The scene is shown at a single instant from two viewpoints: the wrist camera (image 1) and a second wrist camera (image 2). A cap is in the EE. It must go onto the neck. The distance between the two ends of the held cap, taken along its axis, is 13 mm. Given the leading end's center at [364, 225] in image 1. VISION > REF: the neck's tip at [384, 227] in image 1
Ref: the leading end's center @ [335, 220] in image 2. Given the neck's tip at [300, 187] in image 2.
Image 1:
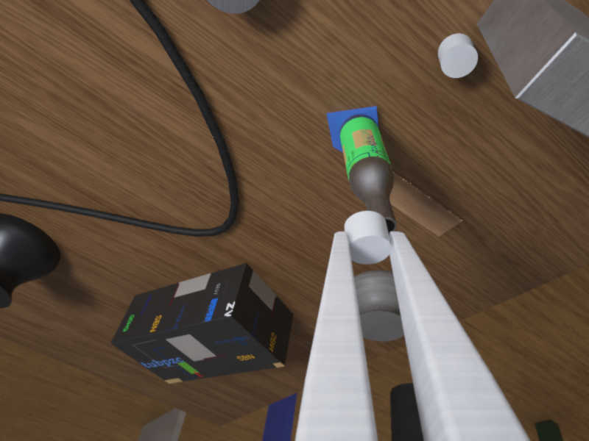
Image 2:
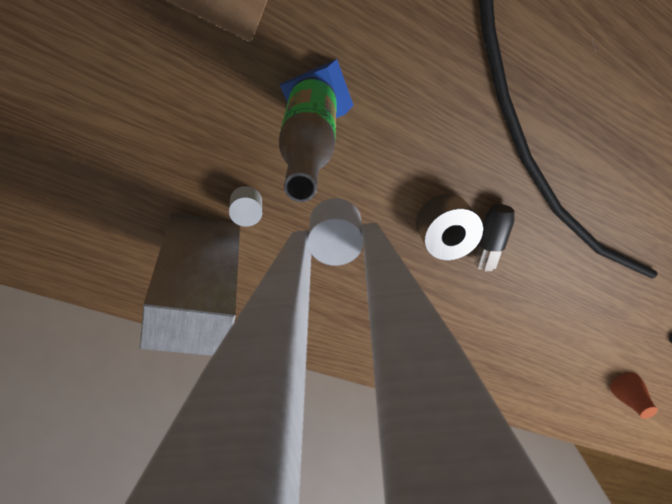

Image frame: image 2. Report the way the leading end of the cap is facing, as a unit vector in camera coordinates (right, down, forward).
[0.00, -0.55, 0.83]
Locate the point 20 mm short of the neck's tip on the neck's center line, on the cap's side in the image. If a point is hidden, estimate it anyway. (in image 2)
[295, 221]
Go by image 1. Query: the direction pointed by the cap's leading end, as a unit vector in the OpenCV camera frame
[0.00, -0.71, 0.71]
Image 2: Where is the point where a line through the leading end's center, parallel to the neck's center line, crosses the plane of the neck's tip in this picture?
[335, 207]
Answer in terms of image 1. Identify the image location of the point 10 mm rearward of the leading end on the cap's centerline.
[368, 243]
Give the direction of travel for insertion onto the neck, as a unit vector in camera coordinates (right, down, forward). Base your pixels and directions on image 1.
[-0.02, -0.66, 0.75]
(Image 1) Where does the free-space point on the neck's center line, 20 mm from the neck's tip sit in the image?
[393, 261]
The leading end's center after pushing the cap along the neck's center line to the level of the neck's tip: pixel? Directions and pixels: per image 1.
[362, 212]
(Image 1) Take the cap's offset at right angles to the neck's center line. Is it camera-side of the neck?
Yes.
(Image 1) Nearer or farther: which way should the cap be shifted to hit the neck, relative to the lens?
Farther
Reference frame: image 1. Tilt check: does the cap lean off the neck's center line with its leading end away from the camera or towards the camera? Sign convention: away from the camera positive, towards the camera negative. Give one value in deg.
-3
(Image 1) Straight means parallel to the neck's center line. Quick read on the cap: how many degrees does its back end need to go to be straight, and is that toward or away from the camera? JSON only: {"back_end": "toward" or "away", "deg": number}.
{"back_end": "toward", "deg": 3}
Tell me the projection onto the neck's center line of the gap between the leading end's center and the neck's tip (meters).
0.008
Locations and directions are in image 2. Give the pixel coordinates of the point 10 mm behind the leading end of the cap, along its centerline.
[335, 236]
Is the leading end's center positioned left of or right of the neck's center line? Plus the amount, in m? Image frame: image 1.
0.008 m left
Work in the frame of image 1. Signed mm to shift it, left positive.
-8 mm
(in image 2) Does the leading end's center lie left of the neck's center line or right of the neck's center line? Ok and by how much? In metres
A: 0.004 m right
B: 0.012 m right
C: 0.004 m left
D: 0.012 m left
B
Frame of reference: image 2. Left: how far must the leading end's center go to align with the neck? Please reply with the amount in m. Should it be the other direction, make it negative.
0.012
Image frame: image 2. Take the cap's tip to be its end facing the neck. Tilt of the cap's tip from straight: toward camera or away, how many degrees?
Away, 3°
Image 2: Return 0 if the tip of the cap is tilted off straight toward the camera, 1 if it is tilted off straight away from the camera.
1
